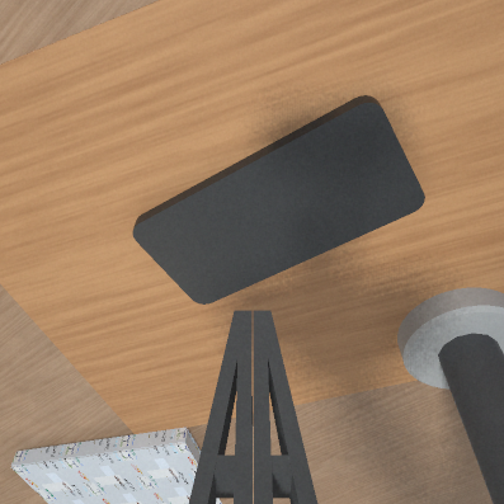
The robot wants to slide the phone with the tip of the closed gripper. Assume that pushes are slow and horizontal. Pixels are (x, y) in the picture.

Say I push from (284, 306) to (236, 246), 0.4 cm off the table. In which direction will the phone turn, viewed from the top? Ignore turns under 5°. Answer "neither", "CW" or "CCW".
CW
